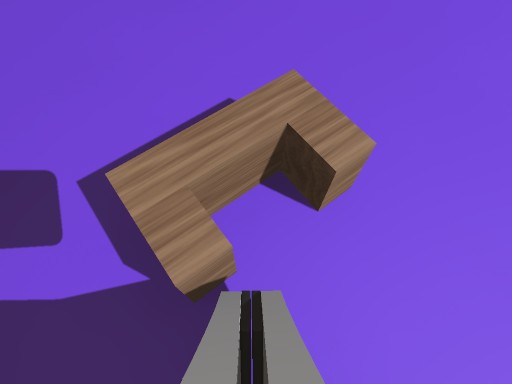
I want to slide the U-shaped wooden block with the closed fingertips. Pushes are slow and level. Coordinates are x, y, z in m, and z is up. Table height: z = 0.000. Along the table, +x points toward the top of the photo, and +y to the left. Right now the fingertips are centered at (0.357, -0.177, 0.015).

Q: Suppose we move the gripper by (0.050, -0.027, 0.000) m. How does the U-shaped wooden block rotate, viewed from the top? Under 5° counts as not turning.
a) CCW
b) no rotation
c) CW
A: a

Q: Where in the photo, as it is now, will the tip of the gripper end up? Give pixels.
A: (332, 161)

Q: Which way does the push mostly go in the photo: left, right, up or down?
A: up

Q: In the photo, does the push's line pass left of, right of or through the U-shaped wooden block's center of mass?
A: Right of it

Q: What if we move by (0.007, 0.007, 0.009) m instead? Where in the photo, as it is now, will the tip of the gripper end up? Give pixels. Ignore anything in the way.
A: (222, 281)

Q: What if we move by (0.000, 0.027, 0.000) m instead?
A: (151, 316)
